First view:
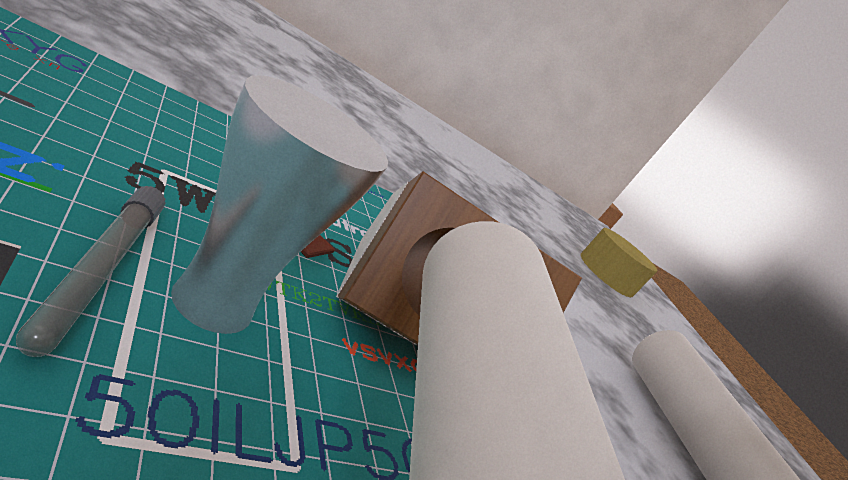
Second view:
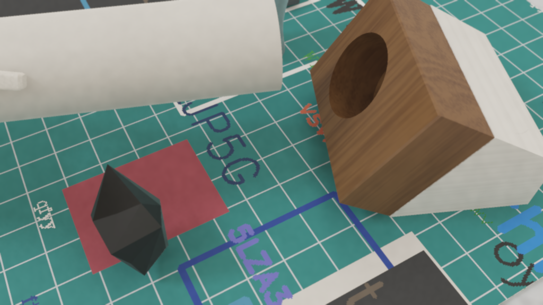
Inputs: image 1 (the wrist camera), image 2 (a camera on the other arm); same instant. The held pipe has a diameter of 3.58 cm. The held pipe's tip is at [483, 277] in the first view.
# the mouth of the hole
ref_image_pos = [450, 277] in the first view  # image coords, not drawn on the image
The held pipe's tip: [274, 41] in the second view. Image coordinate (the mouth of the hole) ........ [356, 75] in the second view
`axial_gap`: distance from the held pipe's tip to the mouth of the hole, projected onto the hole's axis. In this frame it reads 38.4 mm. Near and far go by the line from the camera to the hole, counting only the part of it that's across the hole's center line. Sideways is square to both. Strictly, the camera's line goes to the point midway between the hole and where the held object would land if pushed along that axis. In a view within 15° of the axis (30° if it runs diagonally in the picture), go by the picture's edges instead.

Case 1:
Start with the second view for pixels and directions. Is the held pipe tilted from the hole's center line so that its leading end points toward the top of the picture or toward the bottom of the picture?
Up

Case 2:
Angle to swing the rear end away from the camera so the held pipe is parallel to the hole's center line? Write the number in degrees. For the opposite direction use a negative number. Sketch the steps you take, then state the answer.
If it were straight, the held pipe would be seen about 66° from end-on
It's seen about 83° from end-on
Its rear end leans 83 - 66 = 17° further from the camera, so its leading end points nearer to the camera
Answer: -17

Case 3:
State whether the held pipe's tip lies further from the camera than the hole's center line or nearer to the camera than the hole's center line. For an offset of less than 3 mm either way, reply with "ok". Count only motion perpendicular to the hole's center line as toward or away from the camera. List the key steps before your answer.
The second view: leading end at [274, 41], hole at [356, 75]
The first view: leading end at [483, 277], hole at [450, 277]
Let g be the gap along the axis, d the offset away from the second view's camera, and s the offset downward in the second view
s ≈ 0.0 mm
In the second view it looks 32.6 mm out along the axis: 0.83 g + 0.55 d = 32.6
In the first view it looks 9.6 mm out along the axis: 0.28 g - 0.96 d + 0.03 s = 9.6
Solving: g = 38.5 mm, d = 1.2 mm
Answer: ok

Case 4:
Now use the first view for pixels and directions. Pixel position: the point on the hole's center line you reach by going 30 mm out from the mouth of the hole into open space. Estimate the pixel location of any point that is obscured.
[478, 277]

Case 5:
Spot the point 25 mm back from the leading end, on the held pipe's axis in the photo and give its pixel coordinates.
[490, 324]

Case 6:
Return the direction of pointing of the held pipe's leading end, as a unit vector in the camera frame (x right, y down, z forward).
[0.03, -0.41, 0.91]

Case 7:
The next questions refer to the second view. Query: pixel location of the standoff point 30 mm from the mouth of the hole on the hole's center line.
[294, 50]

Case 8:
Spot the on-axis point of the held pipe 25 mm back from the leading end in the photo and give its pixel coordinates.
[206, 48]

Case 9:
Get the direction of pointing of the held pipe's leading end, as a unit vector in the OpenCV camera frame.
[0.99, -0.13, 0.09]

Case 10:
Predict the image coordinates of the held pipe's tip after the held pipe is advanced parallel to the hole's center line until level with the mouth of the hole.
[354, 74]

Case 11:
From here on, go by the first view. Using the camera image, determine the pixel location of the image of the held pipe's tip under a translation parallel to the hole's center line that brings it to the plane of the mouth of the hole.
[447, 277]

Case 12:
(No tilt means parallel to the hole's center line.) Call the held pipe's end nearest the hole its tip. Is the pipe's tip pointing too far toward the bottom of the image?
No
